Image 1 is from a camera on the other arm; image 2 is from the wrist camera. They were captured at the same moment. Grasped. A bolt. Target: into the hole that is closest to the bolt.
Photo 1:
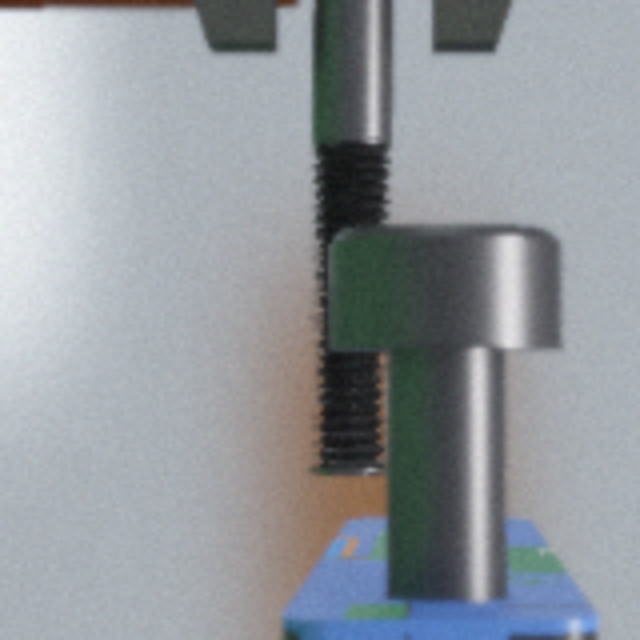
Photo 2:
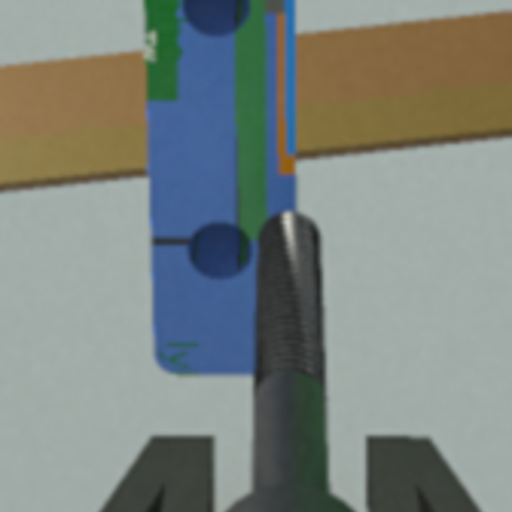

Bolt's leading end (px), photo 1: [349, 473]
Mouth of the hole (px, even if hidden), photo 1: [444, 529]
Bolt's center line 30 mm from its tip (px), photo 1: [352, 48]
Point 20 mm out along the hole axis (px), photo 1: [444, 247]
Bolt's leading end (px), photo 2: [289, 238]
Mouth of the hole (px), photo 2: [220, 250]
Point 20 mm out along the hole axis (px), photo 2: [211, 387]
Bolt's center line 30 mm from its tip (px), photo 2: [290, 465]
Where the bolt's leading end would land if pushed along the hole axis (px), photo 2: [289, 214]
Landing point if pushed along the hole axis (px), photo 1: [349, 533]
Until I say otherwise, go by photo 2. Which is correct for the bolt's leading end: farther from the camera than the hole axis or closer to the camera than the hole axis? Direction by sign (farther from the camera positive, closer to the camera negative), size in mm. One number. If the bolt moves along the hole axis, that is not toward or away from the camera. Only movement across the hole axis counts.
-4.1
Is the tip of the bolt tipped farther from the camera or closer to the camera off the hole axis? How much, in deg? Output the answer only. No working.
0.0°
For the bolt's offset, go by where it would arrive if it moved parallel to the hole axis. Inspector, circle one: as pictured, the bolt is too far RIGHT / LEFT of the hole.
Right
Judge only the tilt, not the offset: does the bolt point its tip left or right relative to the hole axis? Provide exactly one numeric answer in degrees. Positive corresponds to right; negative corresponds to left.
0.0
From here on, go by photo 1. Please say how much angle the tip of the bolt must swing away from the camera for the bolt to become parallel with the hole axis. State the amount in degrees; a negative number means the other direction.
0.0
